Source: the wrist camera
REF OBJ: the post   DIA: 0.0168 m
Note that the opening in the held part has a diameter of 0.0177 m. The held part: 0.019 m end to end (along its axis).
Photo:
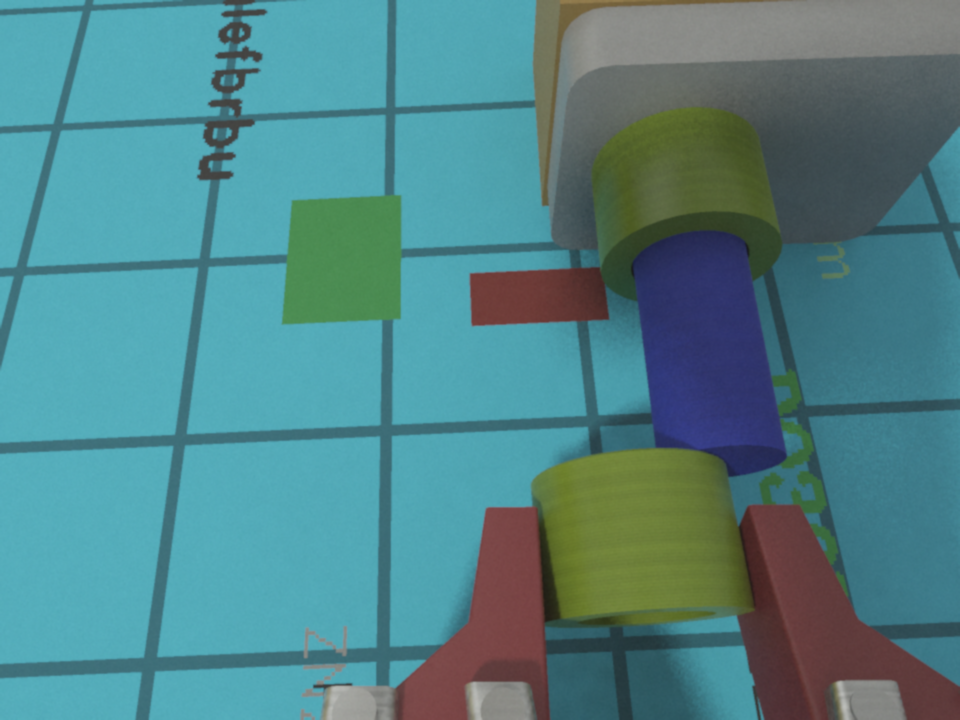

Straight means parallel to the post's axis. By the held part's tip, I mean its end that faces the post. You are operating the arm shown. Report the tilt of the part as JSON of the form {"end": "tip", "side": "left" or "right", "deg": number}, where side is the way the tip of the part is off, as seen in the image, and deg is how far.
{"end": "tip", "side": "left", "deg": 2.0}

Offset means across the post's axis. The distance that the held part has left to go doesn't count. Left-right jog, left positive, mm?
-12.9 mm
